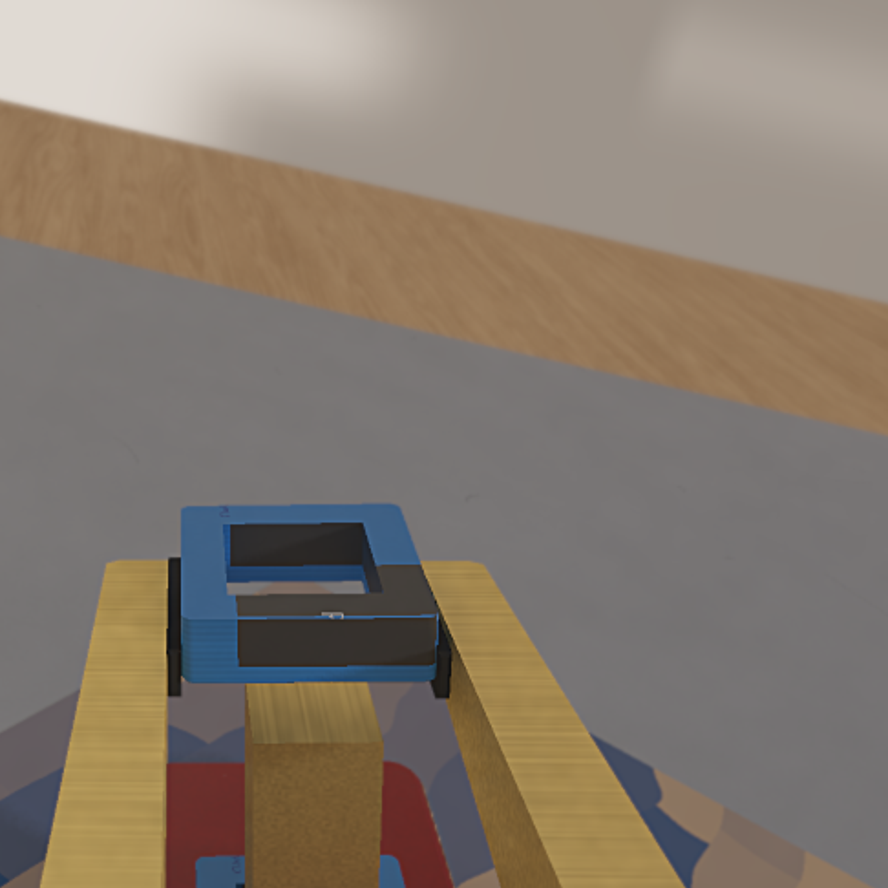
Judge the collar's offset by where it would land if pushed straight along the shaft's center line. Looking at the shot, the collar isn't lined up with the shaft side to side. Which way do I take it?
Right
